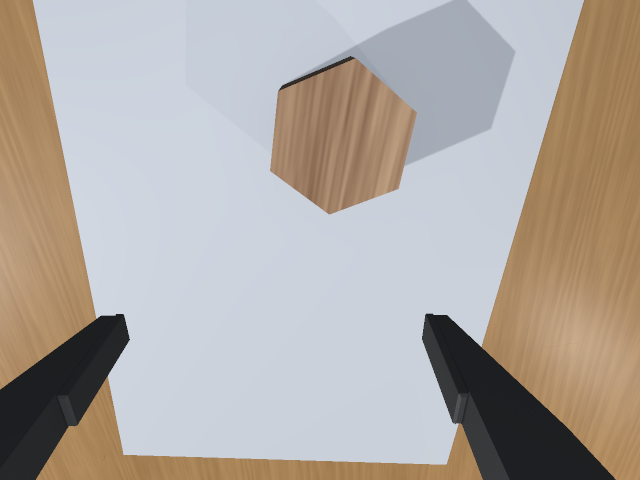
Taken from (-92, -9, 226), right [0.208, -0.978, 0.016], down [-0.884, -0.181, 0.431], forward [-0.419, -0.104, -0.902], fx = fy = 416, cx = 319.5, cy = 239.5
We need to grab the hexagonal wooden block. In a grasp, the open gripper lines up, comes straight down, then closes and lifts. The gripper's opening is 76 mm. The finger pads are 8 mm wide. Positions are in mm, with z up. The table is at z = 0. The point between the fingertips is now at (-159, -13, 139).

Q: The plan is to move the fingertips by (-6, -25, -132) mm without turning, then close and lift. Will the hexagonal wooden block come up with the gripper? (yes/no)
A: no

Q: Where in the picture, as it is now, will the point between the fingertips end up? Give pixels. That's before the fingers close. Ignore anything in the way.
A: (338, 195)

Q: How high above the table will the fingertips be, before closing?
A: 6 mm
